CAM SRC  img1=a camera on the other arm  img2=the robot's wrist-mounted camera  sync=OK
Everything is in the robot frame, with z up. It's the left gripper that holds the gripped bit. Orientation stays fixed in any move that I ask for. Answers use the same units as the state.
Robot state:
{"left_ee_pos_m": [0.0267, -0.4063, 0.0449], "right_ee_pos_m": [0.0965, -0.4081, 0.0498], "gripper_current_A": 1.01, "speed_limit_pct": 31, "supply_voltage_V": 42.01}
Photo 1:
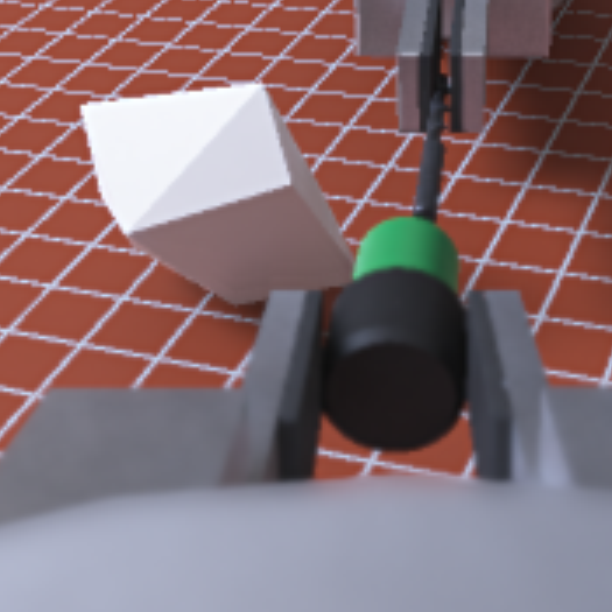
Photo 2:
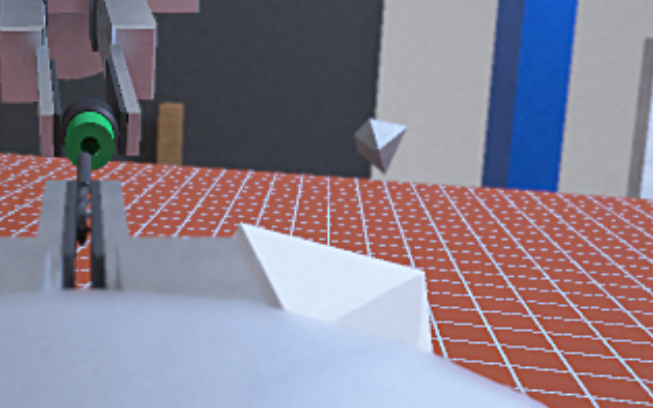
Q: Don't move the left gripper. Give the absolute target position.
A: [0.0267, -0.4063, 0.0449]
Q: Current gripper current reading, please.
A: 1.01 A
